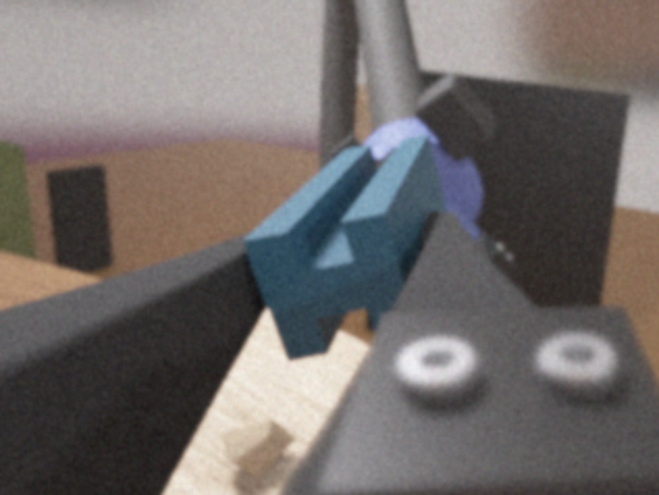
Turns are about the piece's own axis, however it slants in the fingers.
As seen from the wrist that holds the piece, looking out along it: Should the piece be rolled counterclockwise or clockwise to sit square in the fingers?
Clockwise
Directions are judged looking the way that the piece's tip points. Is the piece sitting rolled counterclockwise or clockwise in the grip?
Counterclockwise
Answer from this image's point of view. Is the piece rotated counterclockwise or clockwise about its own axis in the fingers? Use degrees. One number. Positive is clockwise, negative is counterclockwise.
-10
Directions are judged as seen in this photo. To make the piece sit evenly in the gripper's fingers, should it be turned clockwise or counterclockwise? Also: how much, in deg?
10 degrees clockwise
